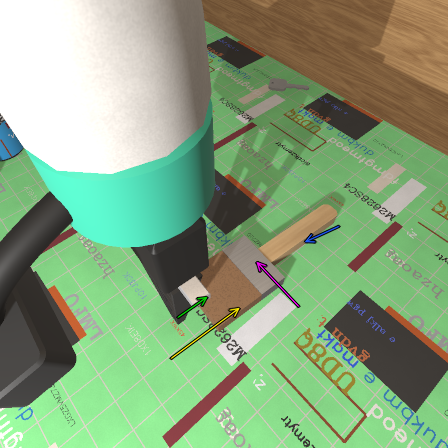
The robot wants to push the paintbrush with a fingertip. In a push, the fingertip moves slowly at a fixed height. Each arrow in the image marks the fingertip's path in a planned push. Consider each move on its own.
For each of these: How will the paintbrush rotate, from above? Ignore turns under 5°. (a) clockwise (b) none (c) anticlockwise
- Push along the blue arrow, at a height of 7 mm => b
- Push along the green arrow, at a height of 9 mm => b
